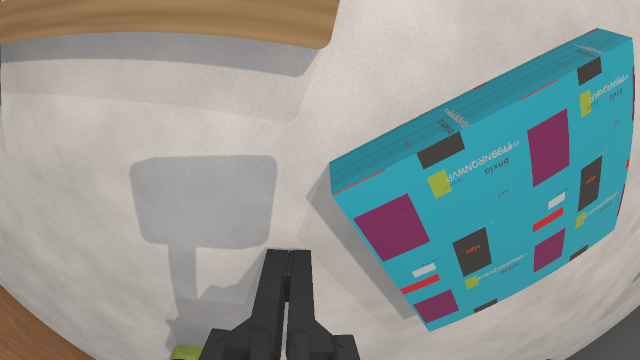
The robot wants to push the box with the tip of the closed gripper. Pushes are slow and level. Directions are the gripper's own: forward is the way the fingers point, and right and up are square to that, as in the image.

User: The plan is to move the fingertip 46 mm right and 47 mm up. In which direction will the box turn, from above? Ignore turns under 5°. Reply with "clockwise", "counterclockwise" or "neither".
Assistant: clockwise

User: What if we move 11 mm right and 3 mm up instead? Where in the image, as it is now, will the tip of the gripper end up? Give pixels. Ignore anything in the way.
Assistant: [313, 261]
